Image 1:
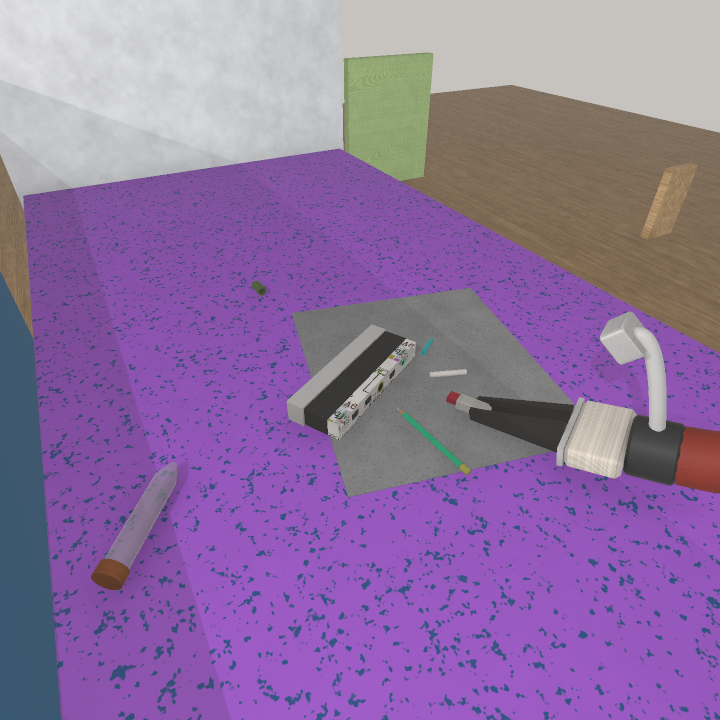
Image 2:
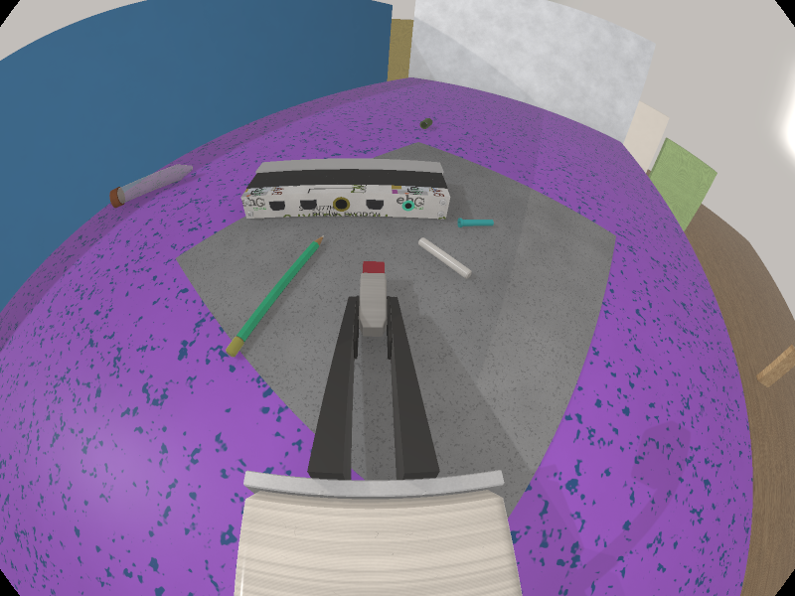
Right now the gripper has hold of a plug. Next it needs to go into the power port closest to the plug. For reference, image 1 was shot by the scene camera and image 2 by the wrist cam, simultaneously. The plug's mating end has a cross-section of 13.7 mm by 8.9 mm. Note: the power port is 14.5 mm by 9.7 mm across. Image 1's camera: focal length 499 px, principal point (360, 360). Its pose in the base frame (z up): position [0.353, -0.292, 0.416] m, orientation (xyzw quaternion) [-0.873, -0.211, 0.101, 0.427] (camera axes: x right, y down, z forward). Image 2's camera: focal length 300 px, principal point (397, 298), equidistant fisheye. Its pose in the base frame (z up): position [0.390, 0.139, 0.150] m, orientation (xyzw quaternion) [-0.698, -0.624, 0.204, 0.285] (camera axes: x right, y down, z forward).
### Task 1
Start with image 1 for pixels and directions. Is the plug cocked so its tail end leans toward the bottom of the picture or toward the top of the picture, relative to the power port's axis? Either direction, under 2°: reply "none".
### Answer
none
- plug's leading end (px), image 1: (448, 396)
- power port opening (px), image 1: (392, 374)
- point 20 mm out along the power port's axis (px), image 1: (406, 380)
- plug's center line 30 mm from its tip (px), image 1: (472, 406)
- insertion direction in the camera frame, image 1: [-0.84, -0.33, 0.42]
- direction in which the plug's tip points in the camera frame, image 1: [-0.84, -0.33, 0.42]
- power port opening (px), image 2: (374, 204)
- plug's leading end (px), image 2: (373, 266)
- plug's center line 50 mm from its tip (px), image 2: (372, 328)
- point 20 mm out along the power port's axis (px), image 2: (374, 217)
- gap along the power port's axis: 77.4 mm
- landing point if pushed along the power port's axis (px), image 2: (374, 204)
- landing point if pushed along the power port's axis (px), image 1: (392, 374)
